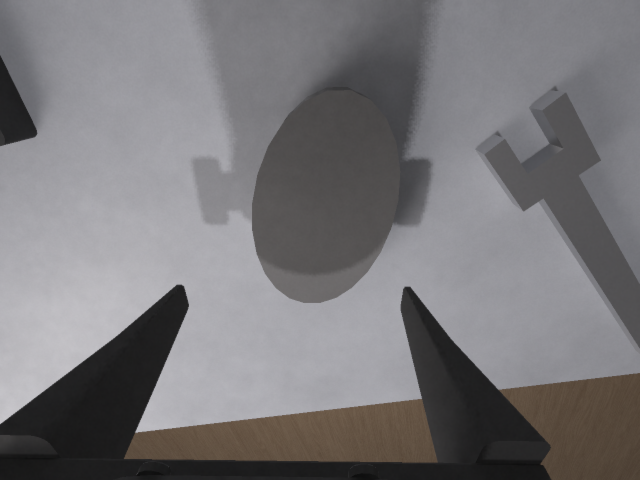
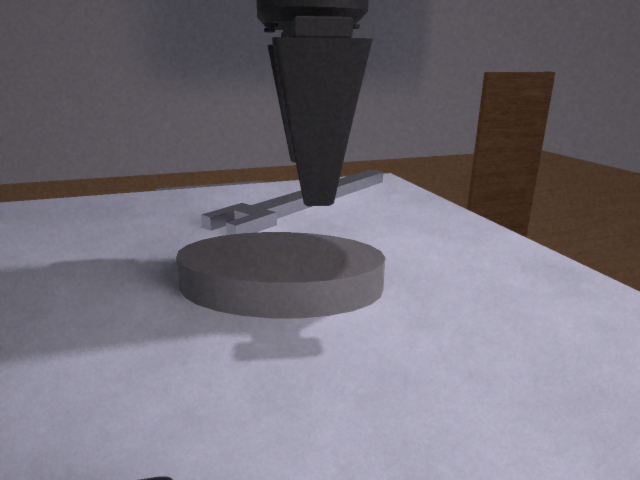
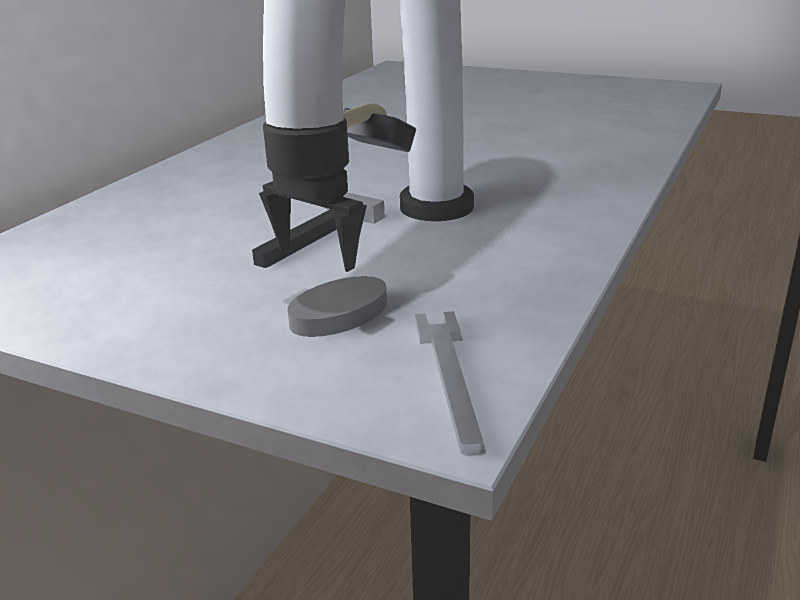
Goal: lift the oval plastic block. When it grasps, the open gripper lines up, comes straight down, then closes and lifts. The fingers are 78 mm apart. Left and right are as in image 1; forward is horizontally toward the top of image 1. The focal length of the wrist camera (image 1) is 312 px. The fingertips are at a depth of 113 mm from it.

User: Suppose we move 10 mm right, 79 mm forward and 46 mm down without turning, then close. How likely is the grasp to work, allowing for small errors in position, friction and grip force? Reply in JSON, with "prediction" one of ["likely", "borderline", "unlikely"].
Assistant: {"prediction": "unlikely"}
